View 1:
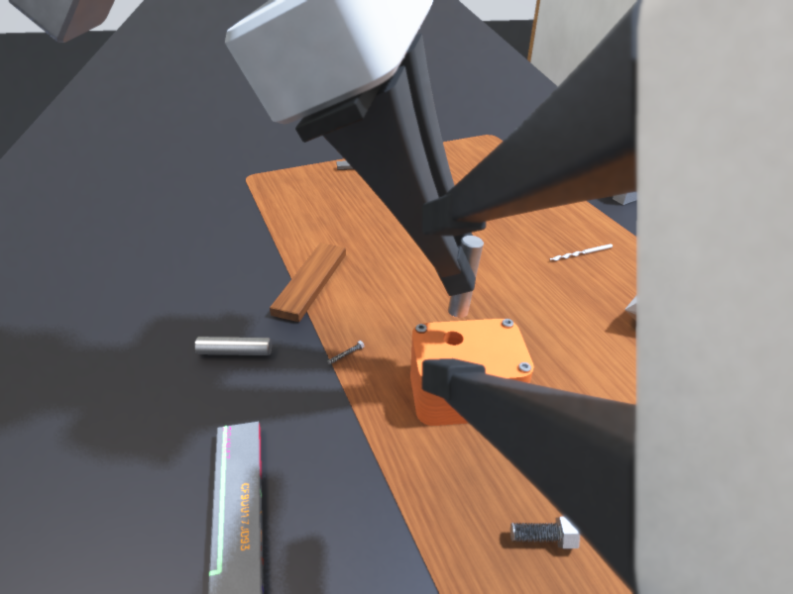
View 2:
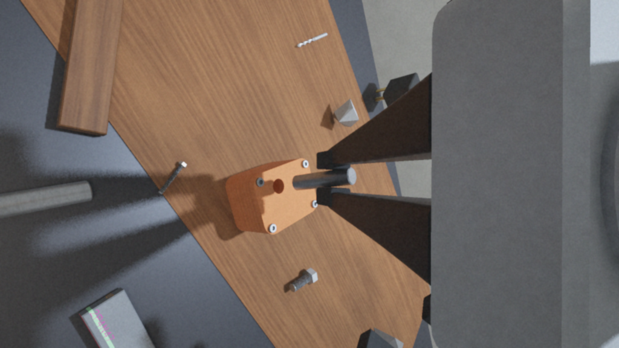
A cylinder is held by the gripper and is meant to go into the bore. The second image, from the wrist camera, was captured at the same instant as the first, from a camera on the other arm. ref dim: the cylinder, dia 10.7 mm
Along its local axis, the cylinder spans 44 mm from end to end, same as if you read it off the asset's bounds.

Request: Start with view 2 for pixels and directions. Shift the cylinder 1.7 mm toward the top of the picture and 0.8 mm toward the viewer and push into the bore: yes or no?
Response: No. That move goes the wrong way. Tilt the cylinder's back end 3° toward the bottom of the picture and 5° toward the viewer, pivoting on its tip. Shift the cylinder 1.7 mm toward the bottom of the picture and 0.8 mm toward the viewer. Then slide it straight in.
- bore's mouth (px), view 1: (453,338)
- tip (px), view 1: (457,312)
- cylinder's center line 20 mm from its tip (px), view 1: (464,281)
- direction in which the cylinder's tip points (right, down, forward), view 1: [-0.10, 0.80, 0.59]
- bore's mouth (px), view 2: (278,186)
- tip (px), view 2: (296,182)
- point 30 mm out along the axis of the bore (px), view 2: (309,184)
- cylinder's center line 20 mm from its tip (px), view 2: (320,180)
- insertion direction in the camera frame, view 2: [-0.74, 0.05, 0.67]
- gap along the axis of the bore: 17.2 mm
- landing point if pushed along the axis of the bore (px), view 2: (279,183)
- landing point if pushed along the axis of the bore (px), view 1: (455,336)
